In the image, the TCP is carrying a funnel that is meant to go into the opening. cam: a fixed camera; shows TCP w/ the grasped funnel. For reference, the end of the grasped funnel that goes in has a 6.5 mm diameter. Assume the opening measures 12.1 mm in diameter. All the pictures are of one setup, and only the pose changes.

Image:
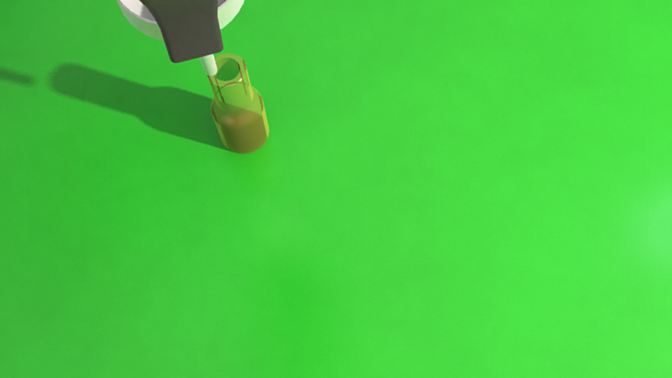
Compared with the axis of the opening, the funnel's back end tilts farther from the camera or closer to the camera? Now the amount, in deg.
Closer, 4°

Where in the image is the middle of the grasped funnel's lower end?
(211, 70)

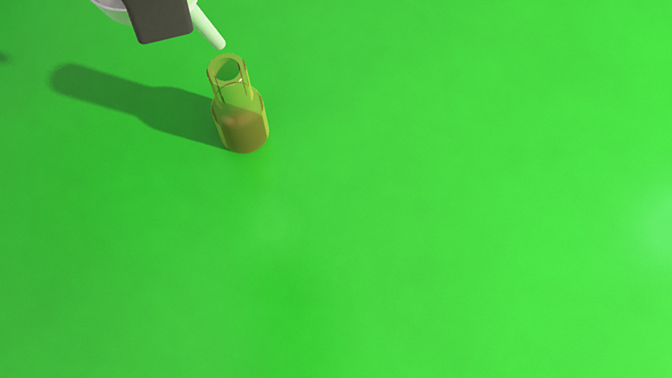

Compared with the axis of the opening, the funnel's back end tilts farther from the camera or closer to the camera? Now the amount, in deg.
Closer, 4°

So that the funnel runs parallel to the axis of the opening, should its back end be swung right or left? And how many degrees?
Right, 14°

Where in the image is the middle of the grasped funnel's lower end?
(219, 44)

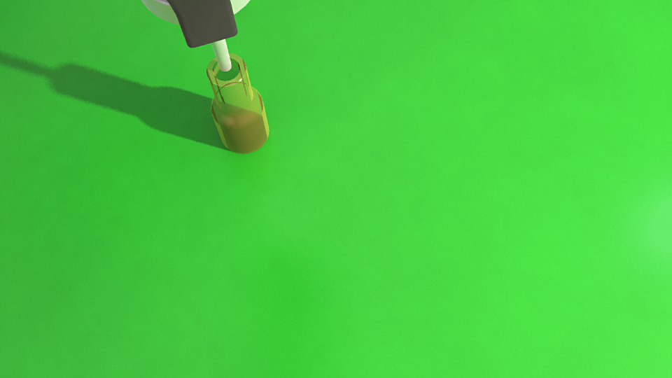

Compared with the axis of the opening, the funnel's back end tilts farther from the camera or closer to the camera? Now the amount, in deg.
0°

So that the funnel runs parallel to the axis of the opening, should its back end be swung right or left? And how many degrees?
0°

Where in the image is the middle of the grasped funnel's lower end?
(225, 66)

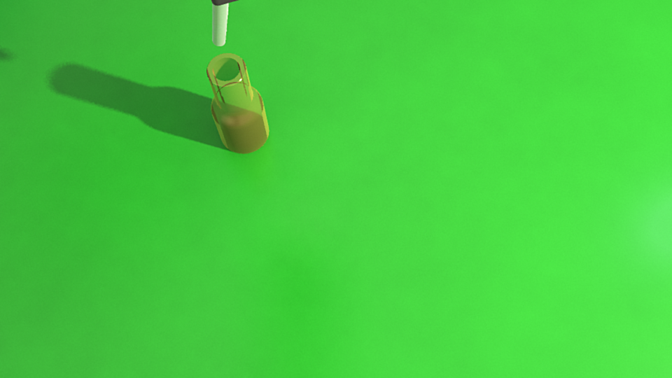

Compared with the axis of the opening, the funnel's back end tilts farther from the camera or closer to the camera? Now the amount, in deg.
0°

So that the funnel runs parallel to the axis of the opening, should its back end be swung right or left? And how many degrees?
Left, 11°

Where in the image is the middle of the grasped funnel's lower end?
(219, 41)

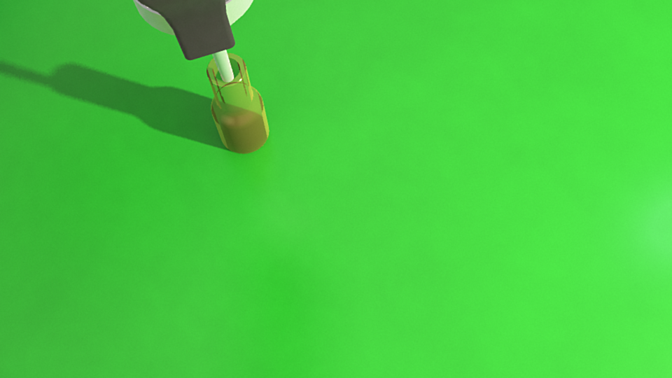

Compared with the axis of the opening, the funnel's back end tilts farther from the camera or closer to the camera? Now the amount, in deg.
Farther, 2°

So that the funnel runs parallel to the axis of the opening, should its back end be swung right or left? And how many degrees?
Right, 2°

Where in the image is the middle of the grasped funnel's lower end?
(227, 77)

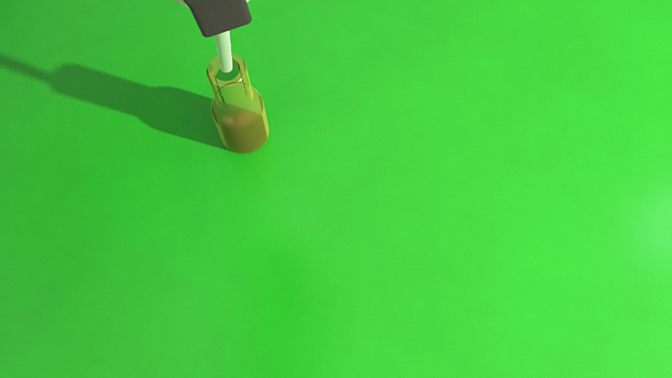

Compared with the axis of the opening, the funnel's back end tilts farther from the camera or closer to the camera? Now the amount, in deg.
Farther, 4°

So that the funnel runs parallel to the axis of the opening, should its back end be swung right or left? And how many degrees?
Left, 6°

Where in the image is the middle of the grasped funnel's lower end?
(226, 67)

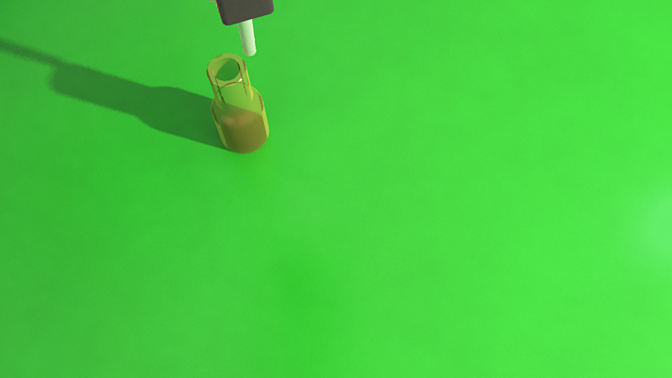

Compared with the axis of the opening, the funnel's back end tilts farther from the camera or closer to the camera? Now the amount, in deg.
0°

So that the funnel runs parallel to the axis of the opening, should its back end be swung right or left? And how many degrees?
Left, 2°

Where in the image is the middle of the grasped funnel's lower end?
(249, 51)

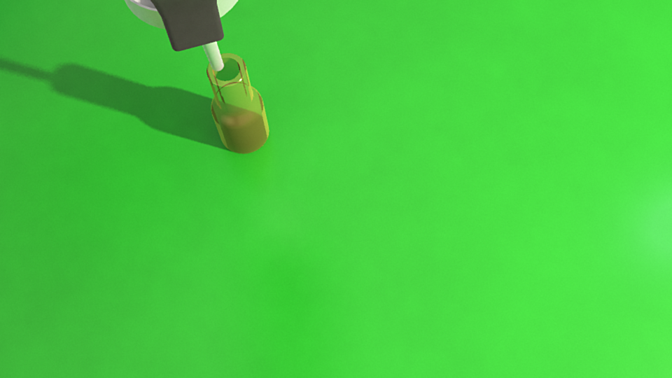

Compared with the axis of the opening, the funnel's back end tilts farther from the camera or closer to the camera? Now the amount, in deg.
Closer, 1°

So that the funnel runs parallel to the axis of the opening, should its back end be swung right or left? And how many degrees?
Right, 2°

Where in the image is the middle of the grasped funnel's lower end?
(217, 65)
